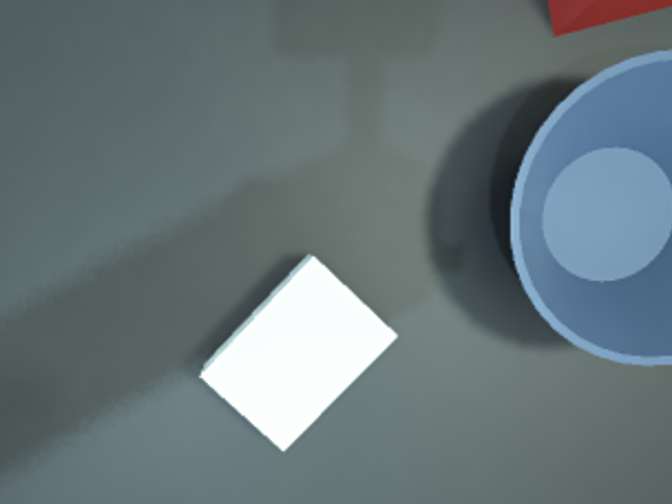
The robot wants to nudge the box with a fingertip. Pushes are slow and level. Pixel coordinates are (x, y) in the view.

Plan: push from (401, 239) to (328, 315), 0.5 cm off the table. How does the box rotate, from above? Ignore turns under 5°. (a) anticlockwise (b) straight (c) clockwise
b
